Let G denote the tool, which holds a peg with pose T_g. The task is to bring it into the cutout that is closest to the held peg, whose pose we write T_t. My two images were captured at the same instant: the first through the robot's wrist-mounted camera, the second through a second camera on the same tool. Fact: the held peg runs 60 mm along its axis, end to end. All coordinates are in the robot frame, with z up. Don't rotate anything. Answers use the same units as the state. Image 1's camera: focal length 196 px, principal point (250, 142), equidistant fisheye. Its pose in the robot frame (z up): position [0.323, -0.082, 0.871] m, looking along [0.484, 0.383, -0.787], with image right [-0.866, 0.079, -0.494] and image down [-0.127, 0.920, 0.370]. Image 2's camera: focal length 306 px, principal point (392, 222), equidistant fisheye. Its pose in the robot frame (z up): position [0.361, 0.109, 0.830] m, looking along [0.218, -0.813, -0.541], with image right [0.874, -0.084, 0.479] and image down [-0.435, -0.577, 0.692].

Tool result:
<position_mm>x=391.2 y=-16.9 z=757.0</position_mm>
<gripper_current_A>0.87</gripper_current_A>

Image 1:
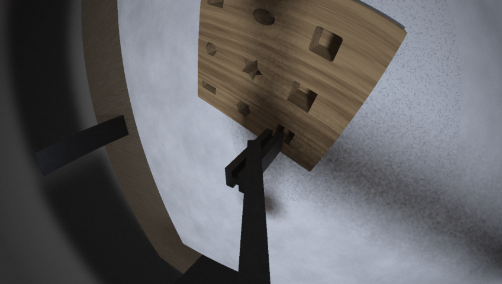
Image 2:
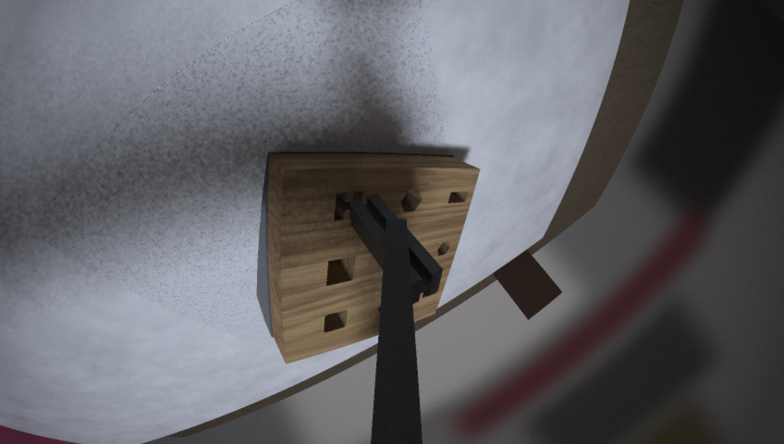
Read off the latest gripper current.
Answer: 0.87 A

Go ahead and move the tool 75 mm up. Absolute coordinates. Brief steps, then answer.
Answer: Now at x=391.2 y=-16.9 z=757.0
Move by x=0.0 y=0.0 z=75.0
x: 391.2 + 0.0 = 391.2
y: -16.9 + 0.0 = -16.9
z: 757.0 + 75.0 = 832.0
=> x=391.2 y=-16.9 z=832.0

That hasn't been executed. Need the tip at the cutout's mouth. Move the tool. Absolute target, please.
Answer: x=385.5 y=-18.3 z=749.9
